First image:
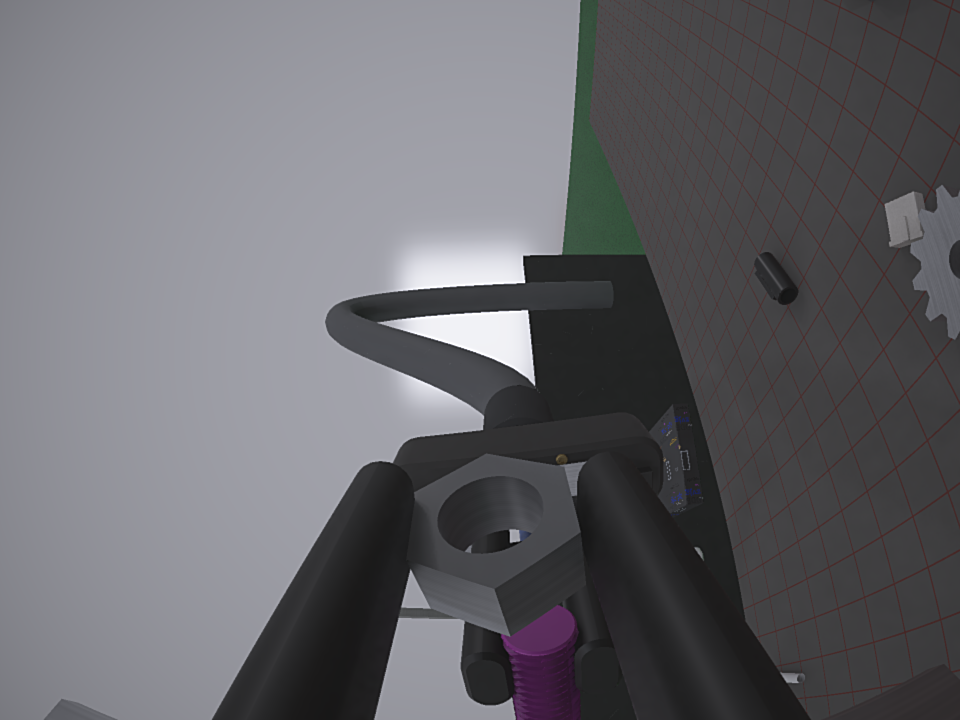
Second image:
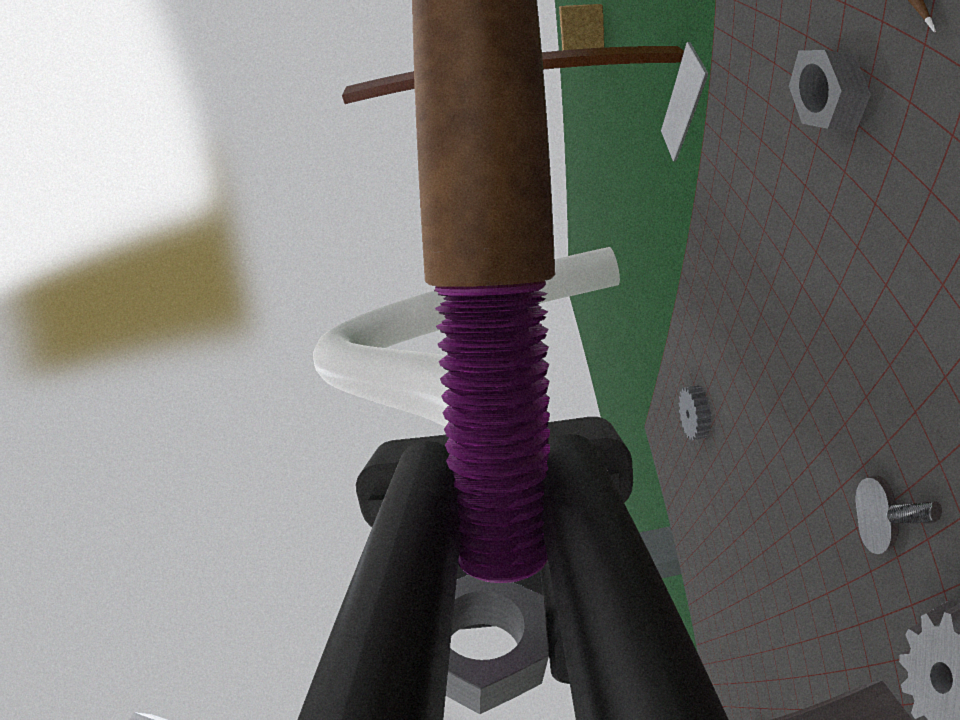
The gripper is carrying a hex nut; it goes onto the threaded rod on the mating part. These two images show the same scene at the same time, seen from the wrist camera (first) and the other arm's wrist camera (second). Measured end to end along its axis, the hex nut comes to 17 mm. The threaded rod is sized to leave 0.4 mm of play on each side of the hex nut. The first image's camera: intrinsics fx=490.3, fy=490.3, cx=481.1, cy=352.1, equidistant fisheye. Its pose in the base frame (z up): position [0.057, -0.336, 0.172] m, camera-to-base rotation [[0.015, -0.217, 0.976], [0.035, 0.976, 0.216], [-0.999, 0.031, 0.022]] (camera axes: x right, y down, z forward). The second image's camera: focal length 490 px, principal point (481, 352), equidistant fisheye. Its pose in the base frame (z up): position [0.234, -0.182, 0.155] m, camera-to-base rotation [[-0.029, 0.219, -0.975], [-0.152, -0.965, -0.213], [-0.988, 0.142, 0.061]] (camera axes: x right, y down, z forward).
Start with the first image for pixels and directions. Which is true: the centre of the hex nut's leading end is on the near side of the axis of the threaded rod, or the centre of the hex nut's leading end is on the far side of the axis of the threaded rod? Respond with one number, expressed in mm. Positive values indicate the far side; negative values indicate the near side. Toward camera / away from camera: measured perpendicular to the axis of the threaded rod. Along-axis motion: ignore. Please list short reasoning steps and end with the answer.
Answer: Leading end at (504, 565), threaded rod at (538, 626)
Gap along the axis ≈ 26.2 mm
Pushed straight on, it lands at (516, 645)
Its miss has a component of 16.4 px to the near side
Scale that way ≈ 2.74 px/mm
Offset = 16.4 / 2.74 = 6.0 mm
So: -6.0

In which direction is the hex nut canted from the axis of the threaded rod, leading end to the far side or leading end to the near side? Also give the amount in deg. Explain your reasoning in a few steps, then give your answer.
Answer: Leading end at (504, 565)
10 mm back along its center line: (496, 535)
If it were straight, that would be at (499, 527)
The difference has a component of 6.4 px to the near side
At about 2.64 px/mm, that's 6.4 / 2.64 = 2.4 mm
Its rear end leans asin(2.4 / 10) = 14° that way, so its leading end points to the far side
So: 14 degrees to the far side

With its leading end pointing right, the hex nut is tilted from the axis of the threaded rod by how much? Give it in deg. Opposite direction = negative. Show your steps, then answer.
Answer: Leading end at (504, 565)
10 mm back along its center line: (496, 535)
If it were straight, that would be at (499, 527)
The difference has a component of 3.6 px left
At about 4.92 px/mm, that's 3.6 / 4.92 = 0.7 mm
Its rear end leans asin(0.7 / 10) = 4° that way, so its leading end points right
So: 4
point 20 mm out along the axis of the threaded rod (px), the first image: (532, 566)
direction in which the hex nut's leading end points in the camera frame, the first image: [0.20, 0.87, 0.44]
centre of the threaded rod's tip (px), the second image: (503, 556)
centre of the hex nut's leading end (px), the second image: (482, 624)
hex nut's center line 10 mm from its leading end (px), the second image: (481, 642)
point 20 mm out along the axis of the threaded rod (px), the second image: (505, 622)
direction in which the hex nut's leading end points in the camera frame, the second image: [0.01, -0.89, -0.45]
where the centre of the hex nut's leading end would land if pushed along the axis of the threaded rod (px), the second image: (476, 540)

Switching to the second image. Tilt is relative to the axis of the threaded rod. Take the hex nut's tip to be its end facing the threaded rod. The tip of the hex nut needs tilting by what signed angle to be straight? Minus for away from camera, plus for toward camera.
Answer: -14°
